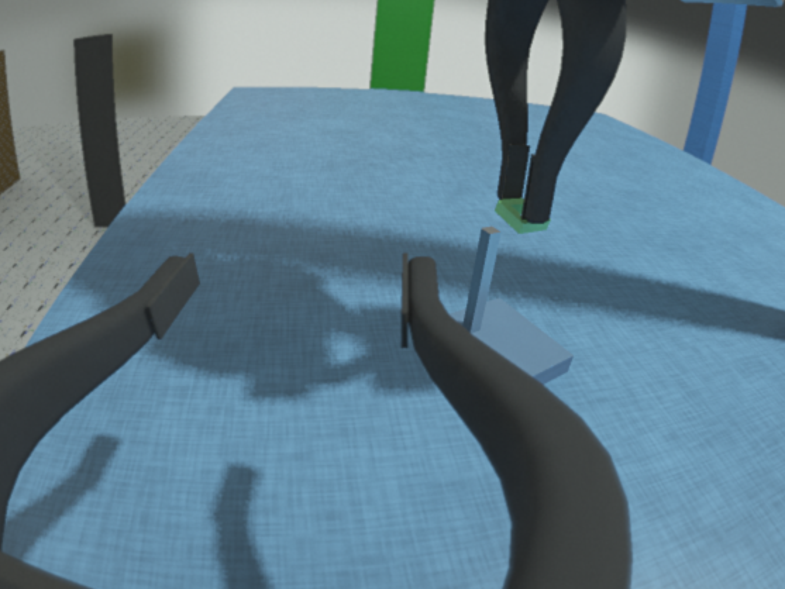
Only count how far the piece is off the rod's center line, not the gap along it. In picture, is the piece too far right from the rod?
Yes
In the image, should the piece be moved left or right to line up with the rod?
Left
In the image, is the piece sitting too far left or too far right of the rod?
Right
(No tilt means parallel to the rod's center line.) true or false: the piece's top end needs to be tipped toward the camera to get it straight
false
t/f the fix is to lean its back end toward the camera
false
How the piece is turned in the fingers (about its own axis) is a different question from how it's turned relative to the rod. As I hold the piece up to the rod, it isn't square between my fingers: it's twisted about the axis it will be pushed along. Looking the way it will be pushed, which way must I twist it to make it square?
Clockwise
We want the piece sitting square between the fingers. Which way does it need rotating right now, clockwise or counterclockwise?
It needs rotating clockwise, by 17.0°.
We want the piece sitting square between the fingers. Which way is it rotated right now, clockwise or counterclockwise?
Right now it's rotated counterclockwise, by 17.0°.
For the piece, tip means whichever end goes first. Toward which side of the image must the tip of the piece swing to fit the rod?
Right
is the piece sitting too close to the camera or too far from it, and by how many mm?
too close to the camera, 15 mm
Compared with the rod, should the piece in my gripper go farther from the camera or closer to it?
It should go farther from the camera.
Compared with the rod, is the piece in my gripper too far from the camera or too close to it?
It's too close to the camera.
